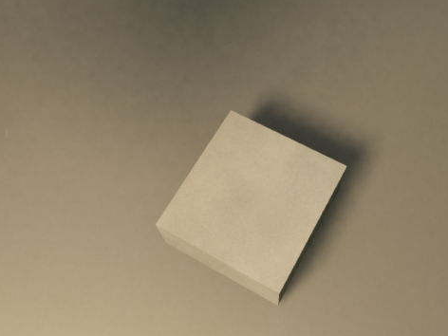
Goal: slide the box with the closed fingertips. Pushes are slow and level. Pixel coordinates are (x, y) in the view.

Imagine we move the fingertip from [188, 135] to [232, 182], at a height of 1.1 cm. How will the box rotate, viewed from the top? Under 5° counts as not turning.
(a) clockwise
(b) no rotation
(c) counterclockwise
b
